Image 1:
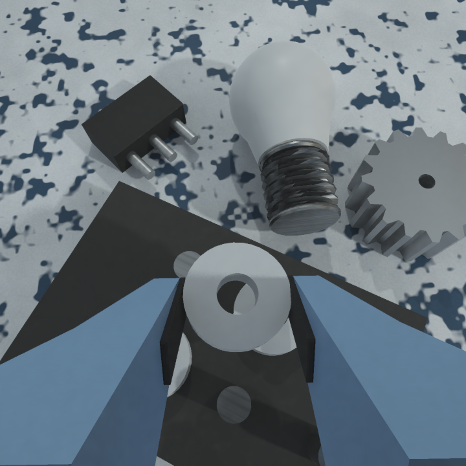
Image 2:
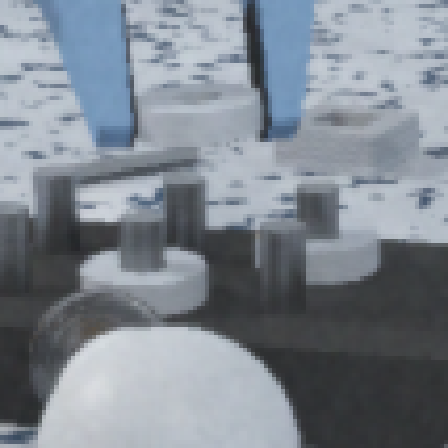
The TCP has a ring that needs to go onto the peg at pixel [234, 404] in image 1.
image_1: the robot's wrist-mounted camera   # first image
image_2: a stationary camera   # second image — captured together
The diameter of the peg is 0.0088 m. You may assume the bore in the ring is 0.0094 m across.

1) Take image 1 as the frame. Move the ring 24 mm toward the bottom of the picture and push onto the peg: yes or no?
No. Tilt the ring's tail end 3 deg to the left, pivoting on its leading end. Then make that move, and guide it straight on.
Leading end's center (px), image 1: [235, 299]
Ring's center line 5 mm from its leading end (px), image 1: [237, 295]
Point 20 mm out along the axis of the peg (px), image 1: [234, 410]
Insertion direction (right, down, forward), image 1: [0.00, 0.35, 0.94]
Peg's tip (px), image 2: [184, 179]
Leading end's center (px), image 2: [199, 131]
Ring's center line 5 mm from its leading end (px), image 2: [197, 106]
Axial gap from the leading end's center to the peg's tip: 16 mm
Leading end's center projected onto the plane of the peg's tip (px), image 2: [200, 210]
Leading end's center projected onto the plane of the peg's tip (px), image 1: [235, 310]
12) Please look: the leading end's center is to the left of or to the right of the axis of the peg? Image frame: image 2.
Right
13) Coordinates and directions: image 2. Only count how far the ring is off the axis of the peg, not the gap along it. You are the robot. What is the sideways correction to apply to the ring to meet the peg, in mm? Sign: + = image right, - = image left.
-3 mm
